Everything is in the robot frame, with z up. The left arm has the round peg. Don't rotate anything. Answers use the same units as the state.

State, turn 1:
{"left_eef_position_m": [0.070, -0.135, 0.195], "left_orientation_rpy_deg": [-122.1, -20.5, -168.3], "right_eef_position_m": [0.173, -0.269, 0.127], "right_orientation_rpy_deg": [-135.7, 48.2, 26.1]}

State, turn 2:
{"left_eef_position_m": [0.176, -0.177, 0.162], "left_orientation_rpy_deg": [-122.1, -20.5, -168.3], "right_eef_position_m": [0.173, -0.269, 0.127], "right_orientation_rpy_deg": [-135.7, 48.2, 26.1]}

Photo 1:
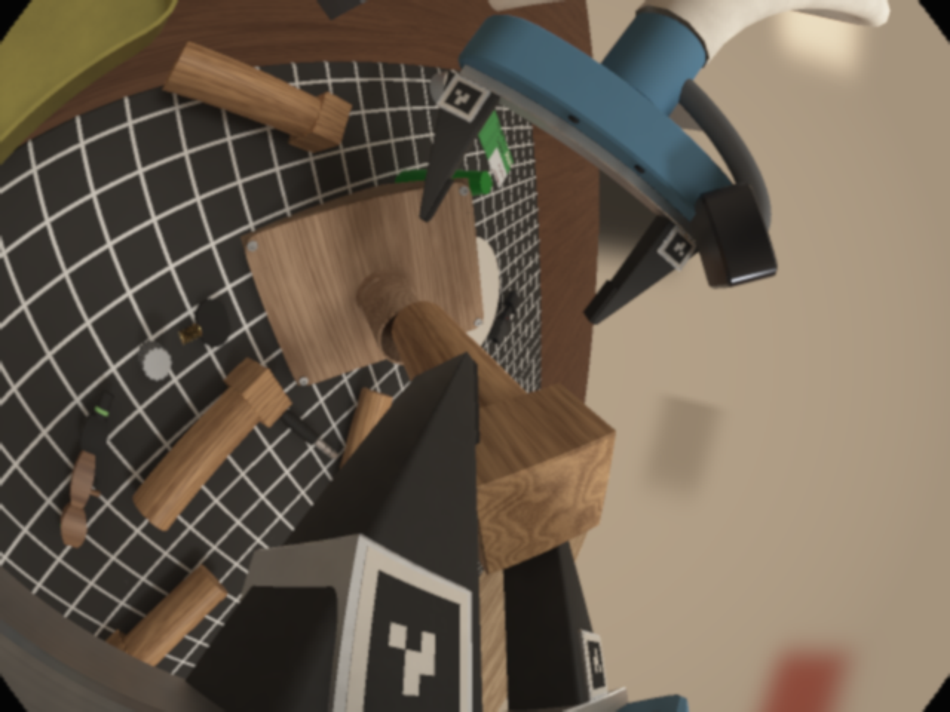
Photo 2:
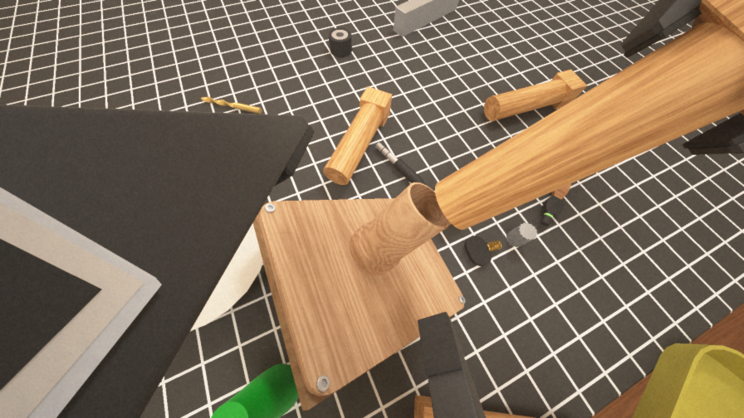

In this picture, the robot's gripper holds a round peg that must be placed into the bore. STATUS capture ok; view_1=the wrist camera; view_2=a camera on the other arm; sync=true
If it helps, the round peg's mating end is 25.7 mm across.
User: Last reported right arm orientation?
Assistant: [-135.7, 48.2, 26.1]
